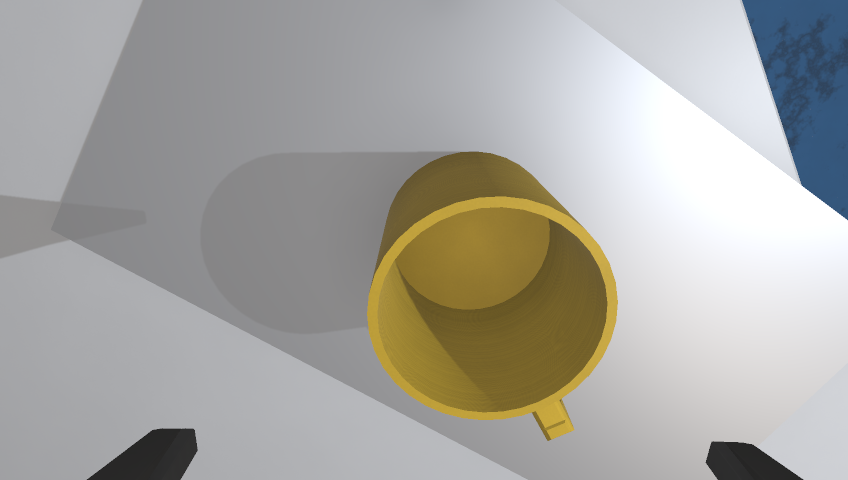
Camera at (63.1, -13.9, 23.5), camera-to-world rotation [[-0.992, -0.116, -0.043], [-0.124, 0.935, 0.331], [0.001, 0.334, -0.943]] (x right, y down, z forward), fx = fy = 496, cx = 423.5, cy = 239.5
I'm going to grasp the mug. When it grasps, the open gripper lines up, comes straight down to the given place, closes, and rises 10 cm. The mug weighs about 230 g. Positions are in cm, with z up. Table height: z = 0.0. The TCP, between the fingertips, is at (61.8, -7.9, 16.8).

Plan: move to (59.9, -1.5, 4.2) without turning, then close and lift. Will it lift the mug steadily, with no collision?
Yes

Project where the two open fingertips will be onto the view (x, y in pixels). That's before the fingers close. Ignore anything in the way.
(364, 359) and (553, 364)

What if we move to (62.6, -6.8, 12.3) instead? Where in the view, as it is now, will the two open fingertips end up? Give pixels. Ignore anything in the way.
(243, 349) and (574, 357)
